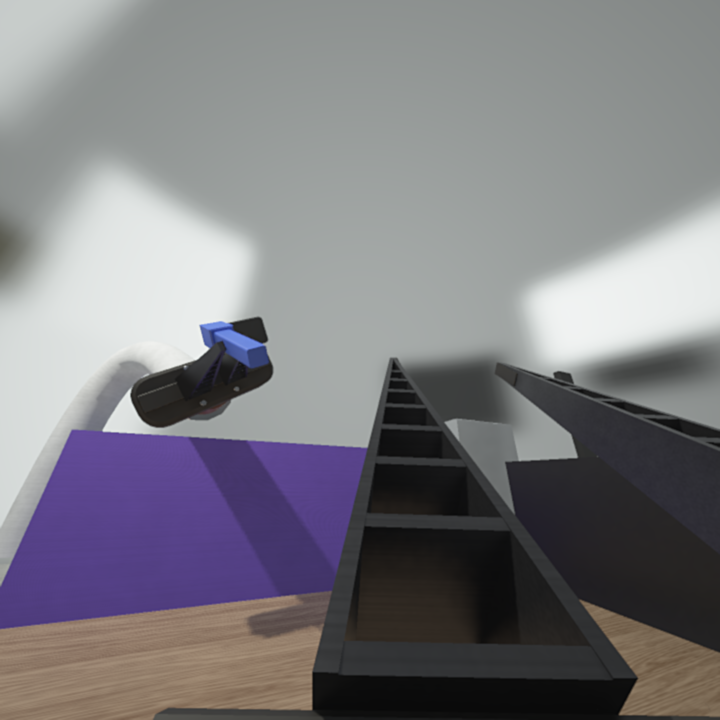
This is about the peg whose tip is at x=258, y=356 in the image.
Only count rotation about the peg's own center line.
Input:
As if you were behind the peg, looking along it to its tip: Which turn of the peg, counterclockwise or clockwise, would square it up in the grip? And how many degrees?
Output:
4.5 degrees clockwise
